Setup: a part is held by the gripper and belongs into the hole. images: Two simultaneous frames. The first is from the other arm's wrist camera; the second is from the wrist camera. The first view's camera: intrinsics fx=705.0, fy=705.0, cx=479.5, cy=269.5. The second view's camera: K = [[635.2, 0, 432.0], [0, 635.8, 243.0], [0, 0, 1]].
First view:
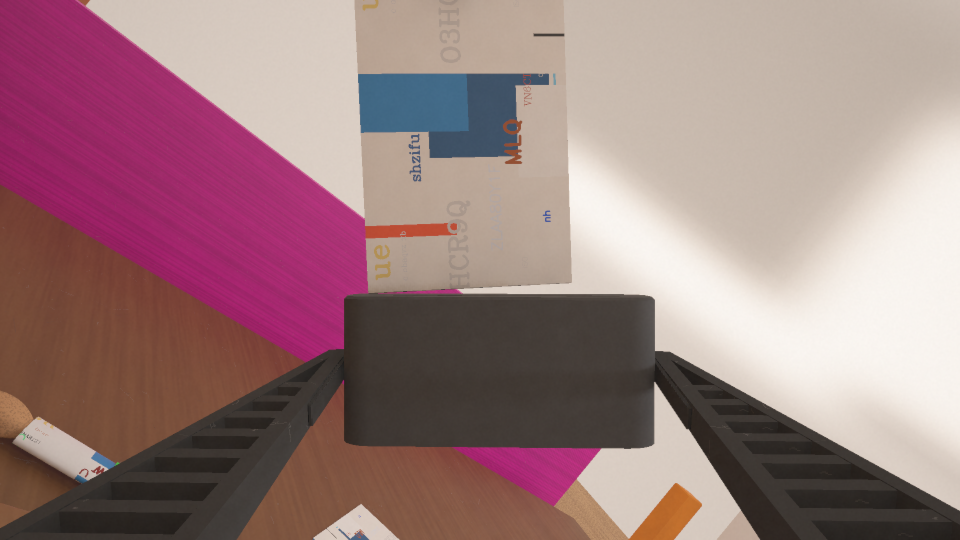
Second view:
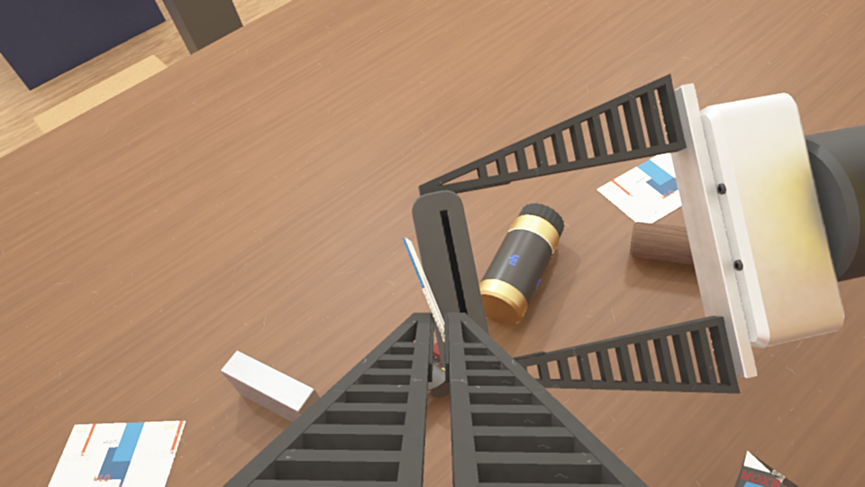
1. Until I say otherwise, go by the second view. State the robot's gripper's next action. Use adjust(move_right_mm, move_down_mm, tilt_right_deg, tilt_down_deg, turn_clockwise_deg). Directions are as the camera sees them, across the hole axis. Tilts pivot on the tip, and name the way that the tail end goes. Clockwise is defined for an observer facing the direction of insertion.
adjust(8.8, -10.6, -4, -2, 11)
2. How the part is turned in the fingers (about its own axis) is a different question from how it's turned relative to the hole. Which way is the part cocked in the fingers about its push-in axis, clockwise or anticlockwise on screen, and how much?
anticlockwise, 23°
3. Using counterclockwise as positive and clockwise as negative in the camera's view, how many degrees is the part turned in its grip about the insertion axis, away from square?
+23°
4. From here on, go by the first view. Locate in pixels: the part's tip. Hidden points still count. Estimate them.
(472, 288)
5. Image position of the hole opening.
(506, 295)
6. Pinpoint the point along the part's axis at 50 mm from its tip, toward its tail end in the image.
(464, 95)
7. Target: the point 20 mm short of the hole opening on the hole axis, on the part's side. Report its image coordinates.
(506, 214)
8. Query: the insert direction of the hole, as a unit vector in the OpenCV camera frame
[0.00, 1.00, 0.01]
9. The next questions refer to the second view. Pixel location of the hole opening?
(456, 277)
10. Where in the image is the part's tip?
(435, 303)
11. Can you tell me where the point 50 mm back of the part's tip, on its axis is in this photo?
(437, 316)
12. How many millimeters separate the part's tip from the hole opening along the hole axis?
1.5 mm
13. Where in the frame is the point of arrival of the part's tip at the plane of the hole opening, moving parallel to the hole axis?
(435, 303)
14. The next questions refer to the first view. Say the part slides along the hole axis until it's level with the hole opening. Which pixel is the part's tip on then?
(472, 293)
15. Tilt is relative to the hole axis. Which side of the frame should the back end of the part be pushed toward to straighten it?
Right
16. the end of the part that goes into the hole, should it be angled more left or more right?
left
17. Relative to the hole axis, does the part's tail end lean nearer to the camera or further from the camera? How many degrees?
Nearer, 3°
